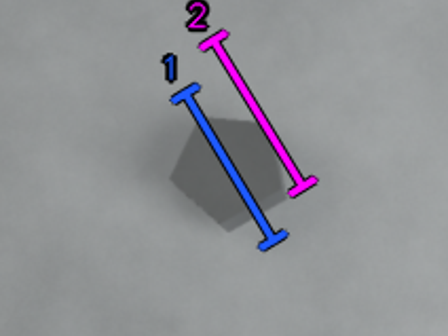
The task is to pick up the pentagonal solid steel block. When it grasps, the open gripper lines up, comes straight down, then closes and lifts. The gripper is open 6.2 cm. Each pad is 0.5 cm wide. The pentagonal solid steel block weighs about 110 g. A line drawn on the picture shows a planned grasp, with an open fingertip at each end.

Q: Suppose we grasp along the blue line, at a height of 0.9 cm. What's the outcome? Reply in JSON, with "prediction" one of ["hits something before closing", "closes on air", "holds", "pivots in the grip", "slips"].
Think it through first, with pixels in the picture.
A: Open fingertips: (185, 93) and (273, 240)
Way in: clear.
The fingers overlap it by 0.6 cm from their tips.
Width at the pads: 3.6 cm
Once gripped, the pads press on it head-on.
Weight: about 110 g
Center of mass: (231, 171), 0.3 cm horizontally from the middle of where it's gripped
The pads can hold that.
Answer: {"prediction": "holds"}
